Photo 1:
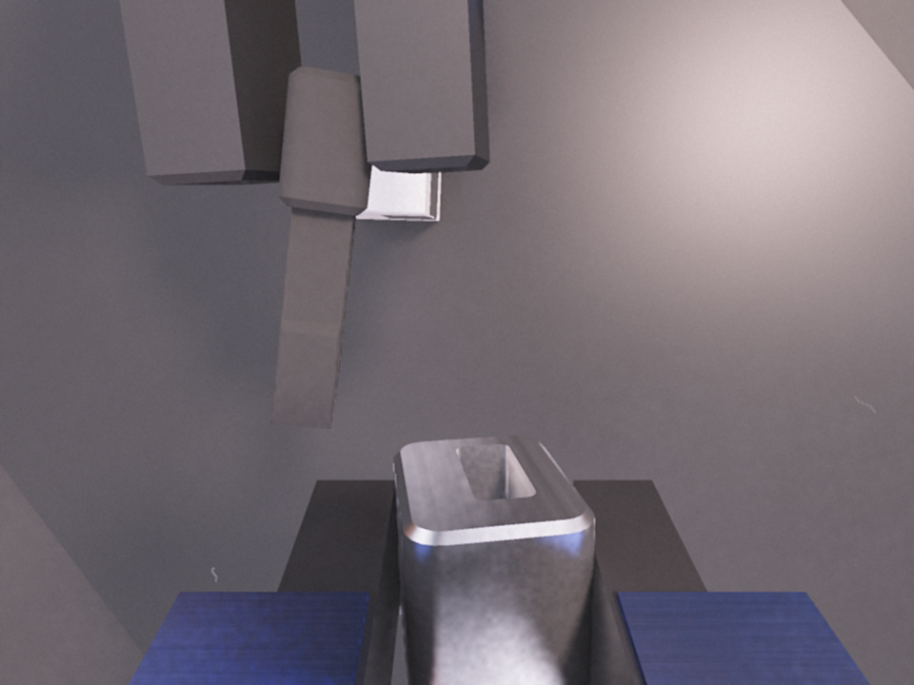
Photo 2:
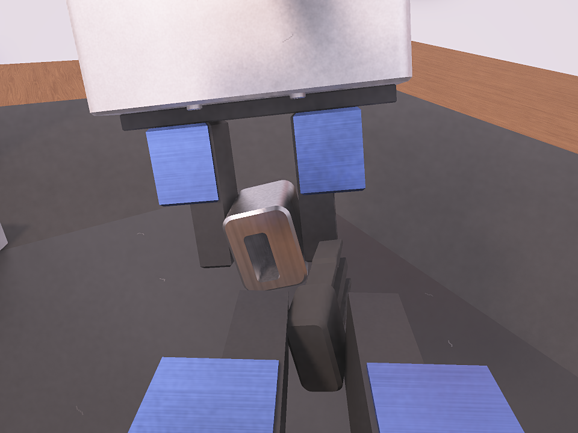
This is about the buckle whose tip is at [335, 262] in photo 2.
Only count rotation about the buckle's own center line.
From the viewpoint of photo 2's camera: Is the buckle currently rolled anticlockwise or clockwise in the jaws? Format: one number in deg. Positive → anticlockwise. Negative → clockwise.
15

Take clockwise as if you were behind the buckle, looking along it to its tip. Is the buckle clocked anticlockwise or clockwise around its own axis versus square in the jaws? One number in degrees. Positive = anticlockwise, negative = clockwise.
15

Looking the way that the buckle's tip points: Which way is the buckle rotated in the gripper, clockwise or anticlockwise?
Anticlockwise
